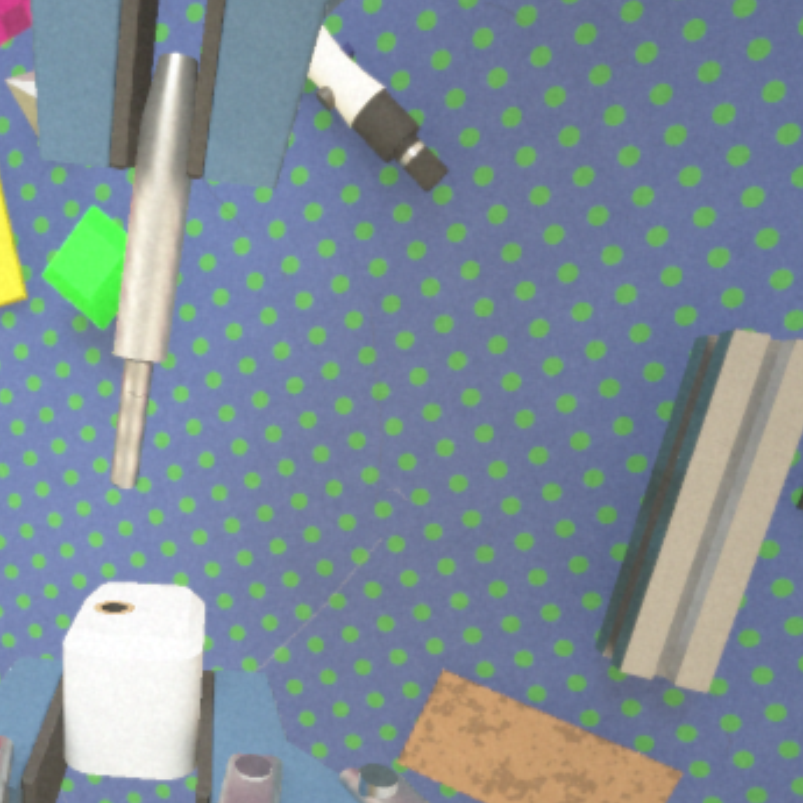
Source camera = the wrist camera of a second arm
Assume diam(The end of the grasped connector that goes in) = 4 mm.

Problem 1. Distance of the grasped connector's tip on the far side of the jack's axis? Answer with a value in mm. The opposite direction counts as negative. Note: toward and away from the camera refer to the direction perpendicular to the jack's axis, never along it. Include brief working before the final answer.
Leading end at x=123, y=486, jack at x=114, y=607
Gap along the axis ≈ 20.5 mm
Pushed straight in, it lands at x=120, y=622
Its miss has a component of 15.2 px towards the camera
Scale that way ≈ 2.3 px/mm
Offset = 15.2 / 2.3 = 6.6 mm
So: -6.6

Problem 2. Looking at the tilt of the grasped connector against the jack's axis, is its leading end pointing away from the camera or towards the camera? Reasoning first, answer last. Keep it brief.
If it were straight, the grasped connector would be seen about 80° from end-on
It's seen about 74° from end-on
Its rear end leans 80 - 74 = 6° towards the camera, so its leading end points away from the camera
So: Away

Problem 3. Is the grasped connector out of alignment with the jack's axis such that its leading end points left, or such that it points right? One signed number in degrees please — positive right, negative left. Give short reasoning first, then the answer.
Leading end at x=123, y=486
50 mm back along its center line: x=175, y=87
If it were straight, that would be at x=129, y=93
The difference has a component of 43.7 px right
At about 8.14 px/mm, that's 43.7 / 8.14 = 5.4 mm
Its rear end leans asin(5.4 / 50) = 6° that way, so its leading end points left
So: -6

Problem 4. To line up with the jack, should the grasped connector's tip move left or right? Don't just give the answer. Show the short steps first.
Leading end at x=123, y=486, jack at x=114, y=607
Gap along the axis ≈ 20.5 mm
Pushed straight in, it lands at x=120, y=622
Its miss has a component of 6.8 px right
Scale that way ≈ 6.61 px/mm
Offset = 6.8 / 6.61 = 1.0 mm
So: Left

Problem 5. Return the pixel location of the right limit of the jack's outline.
x=127, y=607

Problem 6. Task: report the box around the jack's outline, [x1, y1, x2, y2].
[100, 603, 127, 612]

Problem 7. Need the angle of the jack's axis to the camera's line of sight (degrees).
70°

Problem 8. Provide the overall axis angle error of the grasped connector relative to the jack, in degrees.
8°
